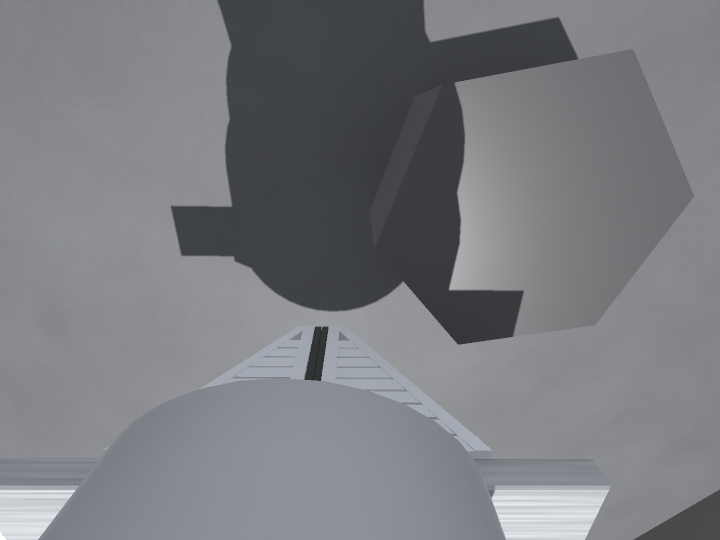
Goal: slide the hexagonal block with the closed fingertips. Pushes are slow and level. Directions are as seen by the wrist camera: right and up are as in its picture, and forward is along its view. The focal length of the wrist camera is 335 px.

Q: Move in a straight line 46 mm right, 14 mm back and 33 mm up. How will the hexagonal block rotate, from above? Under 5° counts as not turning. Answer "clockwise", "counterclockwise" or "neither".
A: neither

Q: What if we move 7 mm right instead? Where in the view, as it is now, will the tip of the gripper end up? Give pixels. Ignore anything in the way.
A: (345, 348)

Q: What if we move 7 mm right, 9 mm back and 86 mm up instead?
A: (343, 68)

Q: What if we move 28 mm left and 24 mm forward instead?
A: (258, 334)

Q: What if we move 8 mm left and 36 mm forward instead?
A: (314, 328)
